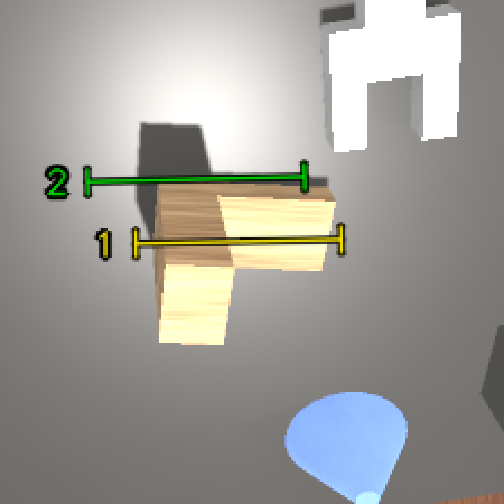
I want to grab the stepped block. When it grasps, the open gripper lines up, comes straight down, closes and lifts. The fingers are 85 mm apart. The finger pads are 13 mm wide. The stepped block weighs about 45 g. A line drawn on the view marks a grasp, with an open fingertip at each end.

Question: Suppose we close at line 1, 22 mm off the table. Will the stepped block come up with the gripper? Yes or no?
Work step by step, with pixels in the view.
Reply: Open fingertips: [135, 243] and [341, 239]
Way in: clear.
The fingers overlap it by 41 mm from their tips.
Width at the pads: 24 mm
Once gripped, the pads press on it head-on.
Weight: about 45 g
Center of mass: [212, 248], 11 mm horizontally from the middle of where it's gripped
The pads can hold that.
Answer: Yes
